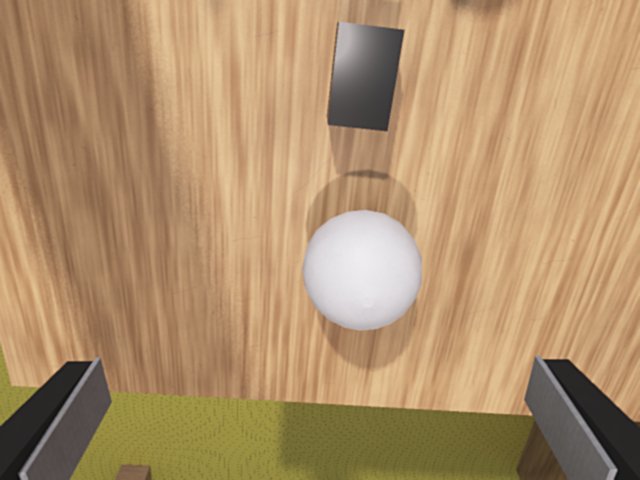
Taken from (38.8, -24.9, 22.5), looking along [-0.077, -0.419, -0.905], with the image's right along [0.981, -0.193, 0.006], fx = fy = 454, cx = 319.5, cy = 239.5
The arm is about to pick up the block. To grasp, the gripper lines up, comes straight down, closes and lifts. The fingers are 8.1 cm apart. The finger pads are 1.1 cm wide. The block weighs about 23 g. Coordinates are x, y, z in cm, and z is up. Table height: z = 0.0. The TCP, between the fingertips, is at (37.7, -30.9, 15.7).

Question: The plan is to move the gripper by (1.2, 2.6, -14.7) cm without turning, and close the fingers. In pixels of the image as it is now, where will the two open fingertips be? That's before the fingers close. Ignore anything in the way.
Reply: (243, 106) and (420, 105)

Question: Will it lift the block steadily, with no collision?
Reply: Yes

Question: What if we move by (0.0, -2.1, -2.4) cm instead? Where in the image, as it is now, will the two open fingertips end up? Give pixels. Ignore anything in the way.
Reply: (177, 377) and (490, 376)

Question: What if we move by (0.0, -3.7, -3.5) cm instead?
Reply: (205, 390) and (478, 388)
